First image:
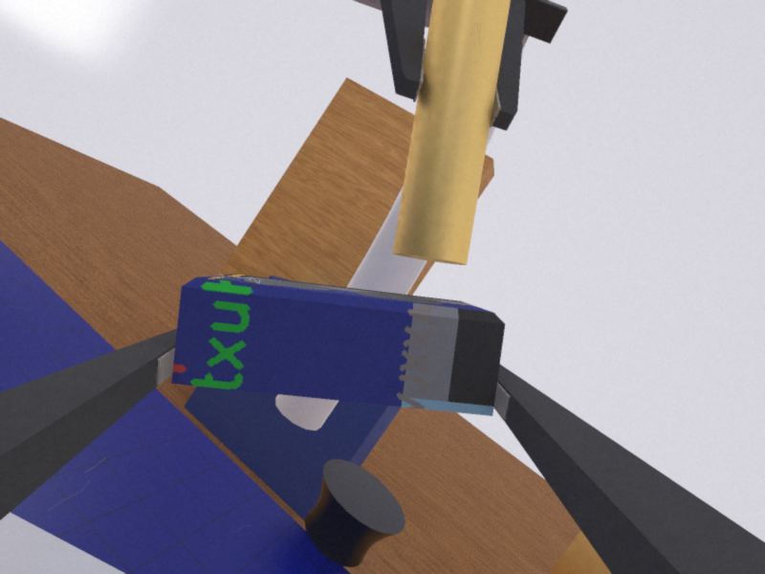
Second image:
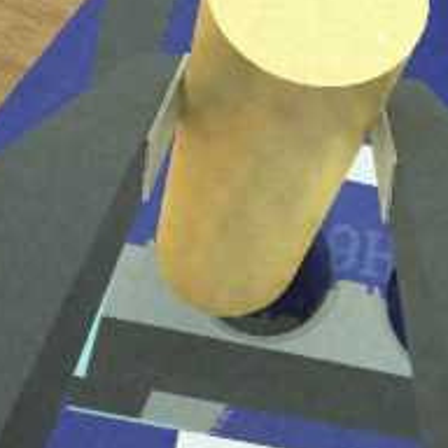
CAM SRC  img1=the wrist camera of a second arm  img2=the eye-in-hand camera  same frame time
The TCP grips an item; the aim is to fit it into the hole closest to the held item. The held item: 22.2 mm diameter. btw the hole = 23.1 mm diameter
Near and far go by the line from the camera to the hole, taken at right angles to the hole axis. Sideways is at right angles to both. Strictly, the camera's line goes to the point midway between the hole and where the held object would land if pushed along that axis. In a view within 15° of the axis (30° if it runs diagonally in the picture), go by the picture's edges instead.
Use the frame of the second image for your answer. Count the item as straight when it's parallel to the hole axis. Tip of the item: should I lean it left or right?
Left.

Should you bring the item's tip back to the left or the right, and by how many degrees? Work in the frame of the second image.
The left, 2°

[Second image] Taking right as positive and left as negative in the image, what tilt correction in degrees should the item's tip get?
-2°

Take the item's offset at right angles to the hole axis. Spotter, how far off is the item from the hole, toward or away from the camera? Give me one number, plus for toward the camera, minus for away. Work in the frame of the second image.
+4.5 mm

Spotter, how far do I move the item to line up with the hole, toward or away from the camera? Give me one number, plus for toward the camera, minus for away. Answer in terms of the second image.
-4.5 mm

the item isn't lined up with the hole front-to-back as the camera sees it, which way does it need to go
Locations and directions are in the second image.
back, away from the camera

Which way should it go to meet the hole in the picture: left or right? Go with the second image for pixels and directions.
Right

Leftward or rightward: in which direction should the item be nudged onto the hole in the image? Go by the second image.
Rightward

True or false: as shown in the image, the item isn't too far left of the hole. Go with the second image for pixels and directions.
False
